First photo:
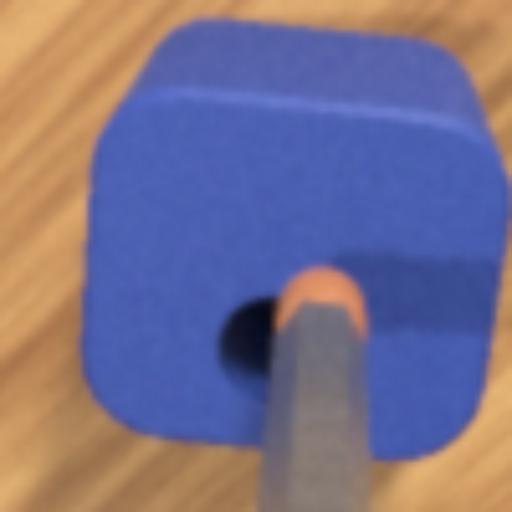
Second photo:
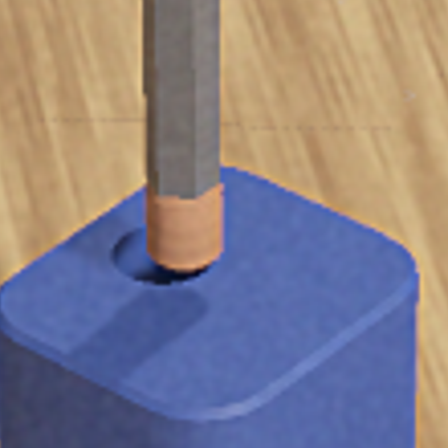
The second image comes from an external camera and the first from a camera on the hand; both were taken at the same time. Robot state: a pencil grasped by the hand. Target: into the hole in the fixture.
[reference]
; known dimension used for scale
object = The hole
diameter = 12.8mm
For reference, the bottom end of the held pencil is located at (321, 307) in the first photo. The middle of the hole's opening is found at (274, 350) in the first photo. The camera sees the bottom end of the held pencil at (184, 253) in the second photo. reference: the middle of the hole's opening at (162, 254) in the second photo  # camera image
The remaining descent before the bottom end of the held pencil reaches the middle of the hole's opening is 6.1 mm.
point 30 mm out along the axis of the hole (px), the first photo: (262, 449)
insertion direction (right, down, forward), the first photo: [0.02, -0.37, 0.93]
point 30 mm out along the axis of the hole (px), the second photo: (160, 51)
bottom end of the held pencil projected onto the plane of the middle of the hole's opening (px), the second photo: (184, 293)
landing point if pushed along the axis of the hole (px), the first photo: (322, 291)
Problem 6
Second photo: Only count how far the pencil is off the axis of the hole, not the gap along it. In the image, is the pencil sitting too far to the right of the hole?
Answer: Yes
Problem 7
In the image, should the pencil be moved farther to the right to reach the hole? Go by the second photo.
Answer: No
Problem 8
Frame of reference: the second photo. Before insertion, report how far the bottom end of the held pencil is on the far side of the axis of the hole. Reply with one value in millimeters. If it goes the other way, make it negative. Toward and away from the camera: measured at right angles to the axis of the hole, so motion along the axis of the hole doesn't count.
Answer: -8.3
